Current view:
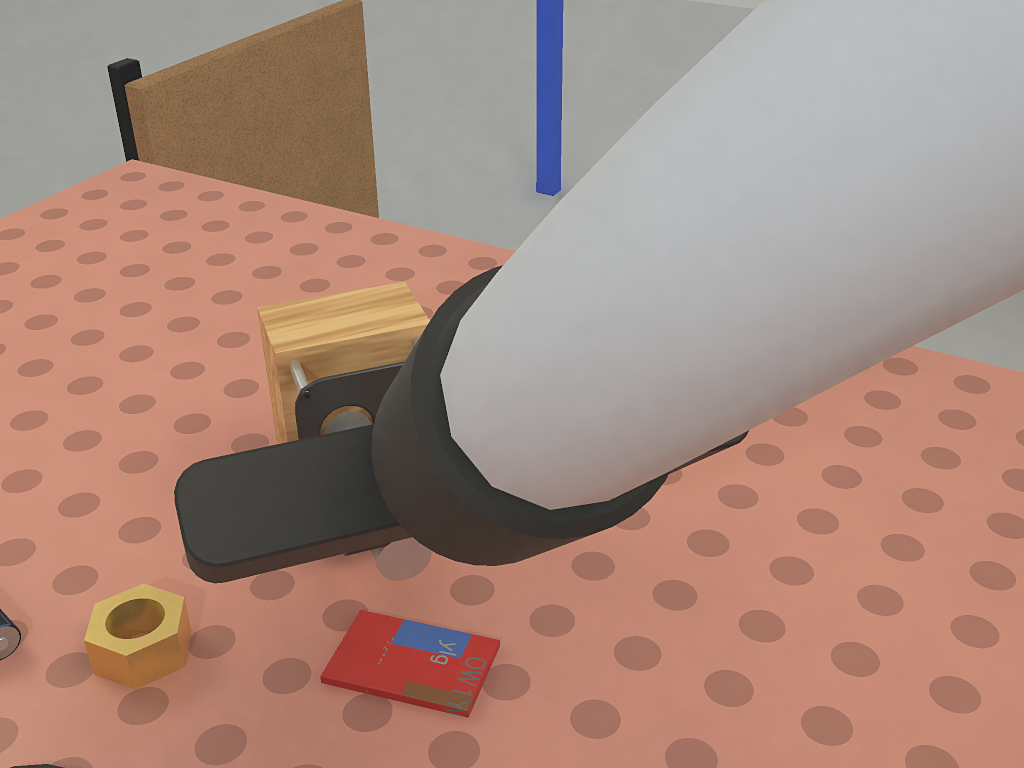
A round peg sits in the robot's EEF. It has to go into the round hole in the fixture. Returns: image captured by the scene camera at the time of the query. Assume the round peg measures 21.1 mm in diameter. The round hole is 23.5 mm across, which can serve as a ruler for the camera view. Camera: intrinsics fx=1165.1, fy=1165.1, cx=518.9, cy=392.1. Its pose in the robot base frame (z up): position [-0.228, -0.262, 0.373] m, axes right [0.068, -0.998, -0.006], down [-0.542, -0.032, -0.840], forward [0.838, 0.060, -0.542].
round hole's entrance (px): [347, 429]
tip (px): [348, 431]
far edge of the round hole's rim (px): [356, 449]
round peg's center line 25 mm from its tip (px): [362, 463]
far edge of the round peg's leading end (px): [356, 449]
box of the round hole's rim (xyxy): [321, 406, 373, 452]
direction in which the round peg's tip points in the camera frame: [-0.35, -0.51, 0.79]
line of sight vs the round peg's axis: 36°
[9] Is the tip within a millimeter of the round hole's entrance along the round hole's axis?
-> yes
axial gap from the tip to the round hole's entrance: 0.2 mm
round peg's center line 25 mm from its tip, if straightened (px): [362, 463]
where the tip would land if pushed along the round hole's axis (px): [348, 431]
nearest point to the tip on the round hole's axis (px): [347, 430]
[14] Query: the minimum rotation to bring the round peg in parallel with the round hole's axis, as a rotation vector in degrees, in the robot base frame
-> [0, 0, 0]
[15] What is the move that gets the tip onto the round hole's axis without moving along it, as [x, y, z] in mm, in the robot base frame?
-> [-0.1, 0.1, 1.0]
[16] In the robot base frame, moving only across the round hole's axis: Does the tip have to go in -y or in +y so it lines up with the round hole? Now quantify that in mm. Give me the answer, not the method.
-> 0.1 mm +y
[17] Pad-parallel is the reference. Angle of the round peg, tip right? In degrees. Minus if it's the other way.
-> 0
